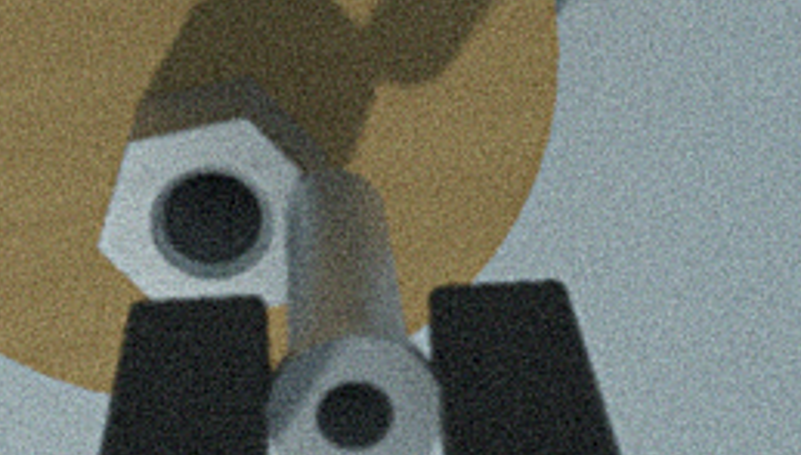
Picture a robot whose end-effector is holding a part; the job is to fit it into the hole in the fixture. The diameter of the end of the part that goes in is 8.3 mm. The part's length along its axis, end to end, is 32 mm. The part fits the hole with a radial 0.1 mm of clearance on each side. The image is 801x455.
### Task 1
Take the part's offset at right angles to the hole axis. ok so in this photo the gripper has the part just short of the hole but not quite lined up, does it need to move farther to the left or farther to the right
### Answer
farther to the left
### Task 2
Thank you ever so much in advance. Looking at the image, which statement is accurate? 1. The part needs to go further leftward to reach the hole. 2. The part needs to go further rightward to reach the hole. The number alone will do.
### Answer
1
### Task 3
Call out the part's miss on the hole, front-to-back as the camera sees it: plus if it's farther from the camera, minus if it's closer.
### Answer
-2.1 mm
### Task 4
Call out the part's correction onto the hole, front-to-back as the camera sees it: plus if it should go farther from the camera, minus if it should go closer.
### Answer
+2.1 mm
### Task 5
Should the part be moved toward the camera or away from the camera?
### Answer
away from the camera
